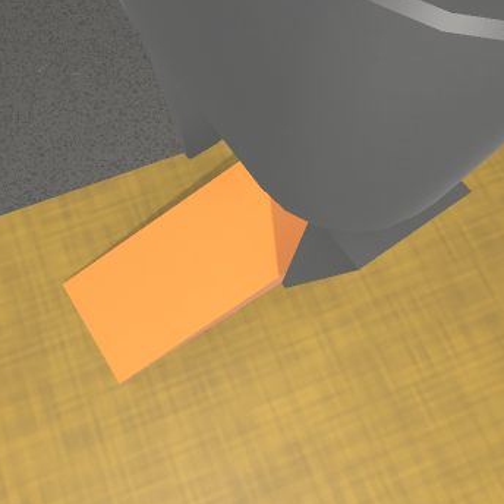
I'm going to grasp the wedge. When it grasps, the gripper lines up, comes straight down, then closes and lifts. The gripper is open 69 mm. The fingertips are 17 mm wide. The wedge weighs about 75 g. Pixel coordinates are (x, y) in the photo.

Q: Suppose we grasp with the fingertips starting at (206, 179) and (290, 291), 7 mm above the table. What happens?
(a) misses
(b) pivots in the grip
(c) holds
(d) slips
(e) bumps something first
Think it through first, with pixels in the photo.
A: Way in: clear.
The fingers overlap it by 14 mm from their tips.
Width at the pads: 54 mm
Once gripped, the pads press on it head-on.
Weight: about 75 g
Center of mass: (218, 250), 16 mm horizontally from the middle of where it's gripped
The pads can hold that.
Answer: c
